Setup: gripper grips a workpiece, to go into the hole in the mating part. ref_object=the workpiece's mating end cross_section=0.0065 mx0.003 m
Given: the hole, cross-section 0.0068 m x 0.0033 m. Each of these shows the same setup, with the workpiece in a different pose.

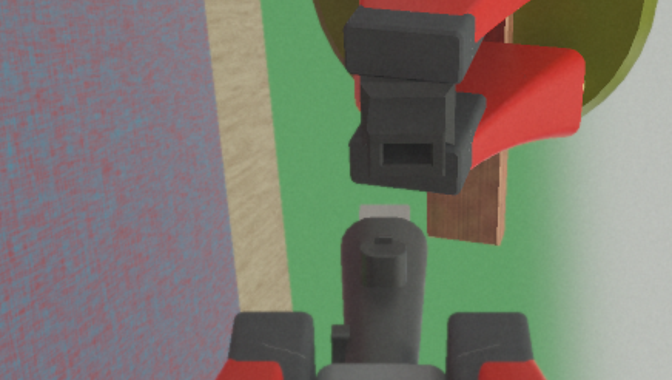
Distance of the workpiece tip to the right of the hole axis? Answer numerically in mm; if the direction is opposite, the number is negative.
-2.6
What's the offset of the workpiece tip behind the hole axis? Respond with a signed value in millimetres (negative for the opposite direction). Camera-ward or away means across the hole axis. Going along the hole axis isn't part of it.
+1.7
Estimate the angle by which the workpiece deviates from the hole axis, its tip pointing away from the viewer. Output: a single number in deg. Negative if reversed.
+3
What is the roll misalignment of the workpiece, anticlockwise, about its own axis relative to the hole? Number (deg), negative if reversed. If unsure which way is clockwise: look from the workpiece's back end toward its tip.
-2
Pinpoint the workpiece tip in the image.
[384, 214]
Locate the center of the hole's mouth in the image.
[406, 155]
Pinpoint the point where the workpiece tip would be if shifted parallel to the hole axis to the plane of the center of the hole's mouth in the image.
[387, 165]

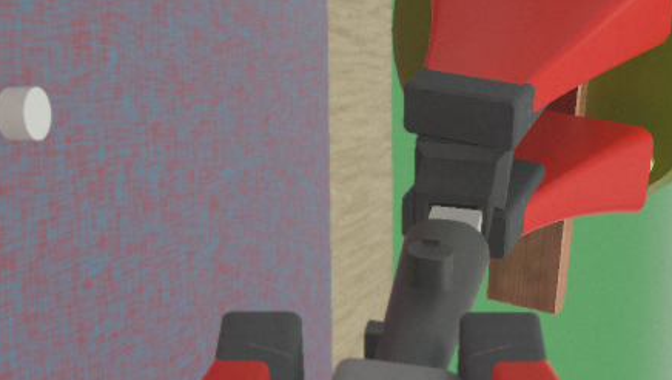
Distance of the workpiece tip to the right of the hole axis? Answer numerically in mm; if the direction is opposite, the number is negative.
+0.9
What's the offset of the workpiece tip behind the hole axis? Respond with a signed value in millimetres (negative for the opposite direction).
-6.2
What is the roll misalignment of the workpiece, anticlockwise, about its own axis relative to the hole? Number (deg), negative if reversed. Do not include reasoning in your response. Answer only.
0
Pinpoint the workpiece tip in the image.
[457, 217]
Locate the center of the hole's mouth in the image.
[450, 215]
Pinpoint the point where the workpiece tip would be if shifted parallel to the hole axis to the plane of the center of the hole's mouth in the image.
[465, 178]

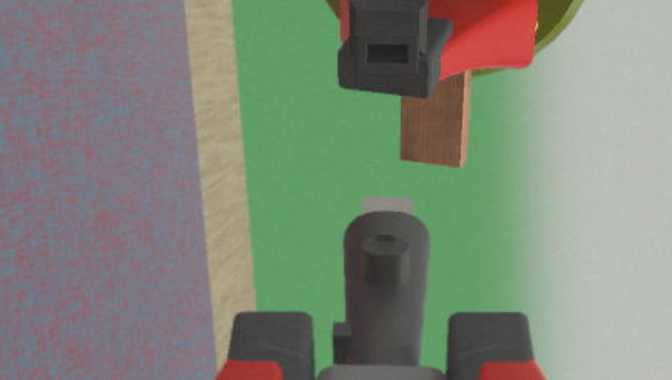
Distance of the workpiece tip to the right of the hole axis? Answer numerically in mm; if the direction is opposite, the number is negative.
+1.0
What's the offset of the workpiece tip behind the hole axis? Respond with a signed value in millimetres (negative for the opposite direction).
-2.1
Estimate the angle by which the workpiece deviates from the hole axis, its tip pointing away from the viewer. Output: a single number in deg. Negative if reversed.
0
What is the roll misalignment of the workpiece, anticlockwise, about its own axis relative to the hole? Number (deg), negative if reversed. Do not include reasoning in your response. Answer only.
0
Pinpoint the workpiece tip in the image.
[388, 206]
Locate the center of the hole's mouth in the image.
[386, 54]
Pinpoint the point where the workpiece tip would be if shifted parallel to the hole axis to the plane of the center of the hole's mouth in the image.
[393, 43]

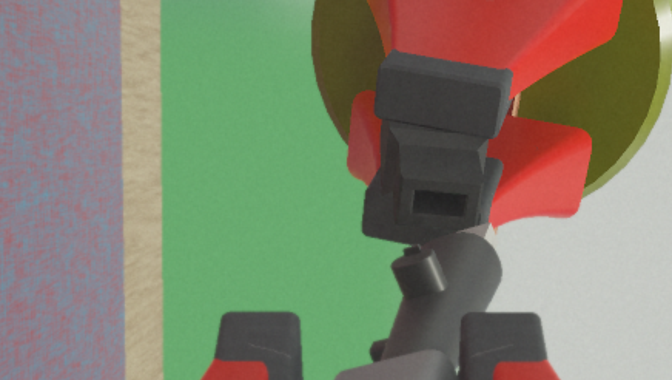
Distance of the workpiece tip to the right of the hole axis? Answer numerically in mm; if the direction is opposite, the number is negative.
+3.7
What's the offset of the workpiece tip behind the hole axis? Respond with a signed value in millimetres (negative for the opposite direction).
+4.8
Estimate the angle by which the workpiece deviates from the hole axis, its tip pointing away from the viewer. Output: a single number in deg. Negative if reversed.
+4
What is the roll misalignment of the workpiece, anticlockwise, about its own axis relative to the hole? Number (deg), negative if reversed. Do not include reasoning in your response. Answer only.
+29
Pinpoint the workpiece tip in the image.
[472, 238]
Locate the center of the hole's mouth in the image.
[439, 204]
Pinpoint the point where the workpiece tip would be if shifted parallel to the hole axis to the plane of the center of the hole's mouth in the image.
[471, 232]

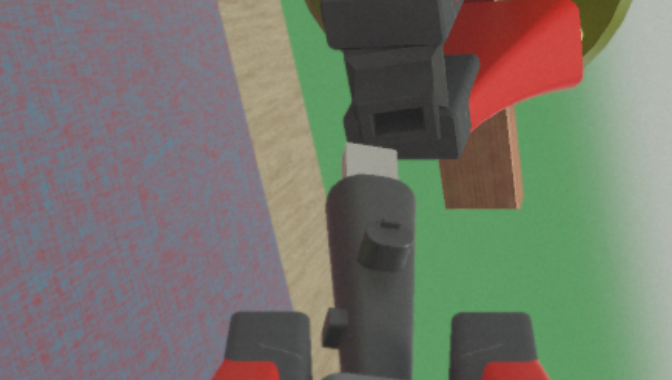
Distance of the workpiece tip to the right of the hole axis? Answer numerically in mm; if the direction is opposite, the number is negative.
-3.8
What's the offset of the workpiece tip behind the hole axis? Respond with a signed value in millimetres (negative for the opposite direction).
-2.4
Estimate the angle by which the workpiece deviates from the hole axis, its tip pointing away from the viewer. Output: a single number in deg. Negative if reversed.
-11
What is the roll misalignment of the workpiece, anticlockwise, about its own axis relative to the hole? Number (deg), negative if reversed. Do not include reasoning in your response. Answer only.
-22
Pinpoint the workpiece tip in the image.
[368, 154]
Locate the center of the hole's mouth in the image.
[397, 122]
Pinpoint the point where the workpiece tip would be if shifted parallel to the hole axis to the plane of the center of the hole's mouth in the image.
[369, 106]
